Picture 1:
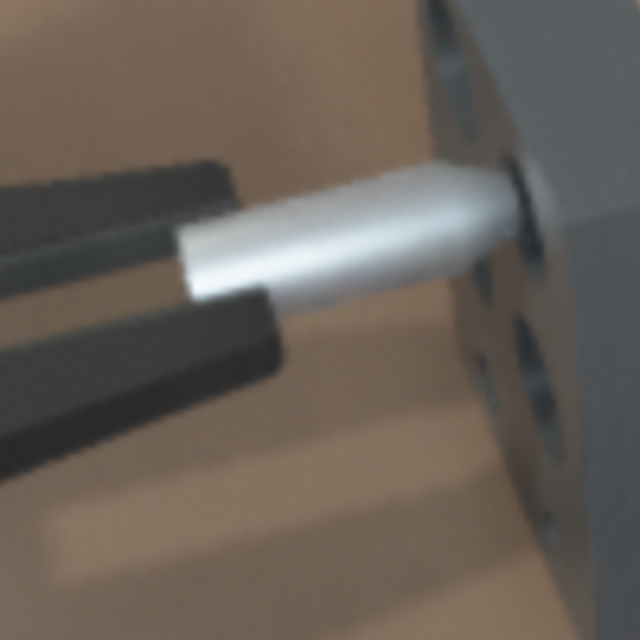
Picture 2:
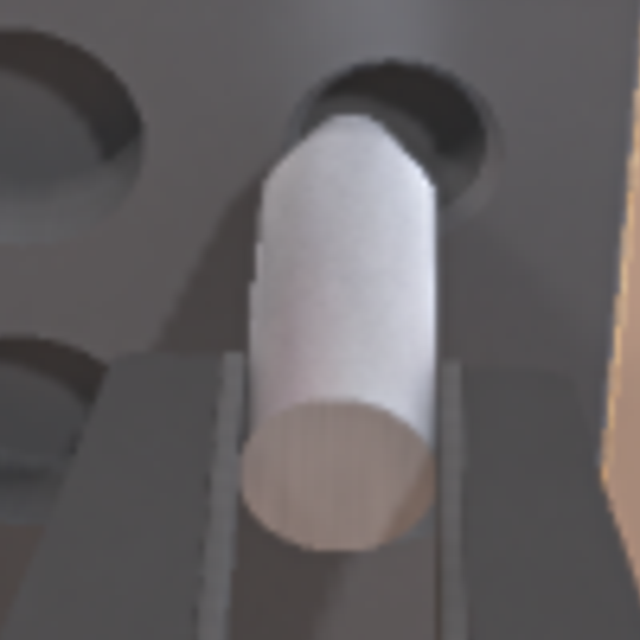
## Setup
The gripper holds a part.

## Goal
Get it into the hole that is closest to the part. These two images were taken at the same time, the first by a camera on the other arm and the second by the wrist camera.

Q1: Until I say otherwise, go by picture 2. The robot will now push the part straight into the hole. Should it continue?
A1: Not yet. Move the part 3.2 mm right. Then slide it straight in.
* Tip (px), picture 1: (513, 200)
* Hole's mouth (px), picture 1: (523, 219)
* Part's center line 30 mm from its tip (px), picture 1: (250, 268)
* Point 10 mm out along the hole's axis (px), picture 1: (435, 242)
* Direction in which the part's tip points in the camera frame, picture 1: [0.95, -0.23, 0.23]
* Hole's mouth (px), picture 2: (393, 152)
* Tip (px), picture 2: (349, 150)
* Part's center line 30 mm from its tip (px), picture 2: (340, 408)
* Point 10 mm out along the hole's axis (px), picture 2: (392, 231)
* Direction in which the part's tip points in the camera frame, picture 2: [0.06, -0.51, 0.86]
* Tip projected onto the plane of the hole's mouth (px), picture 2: (349, 149)
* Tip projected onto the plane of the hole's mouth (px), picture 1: (514, 200)
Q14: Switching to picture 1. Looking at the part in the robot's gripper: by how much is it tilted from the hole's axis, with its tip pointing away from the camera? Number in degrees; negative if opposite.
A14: 0.0
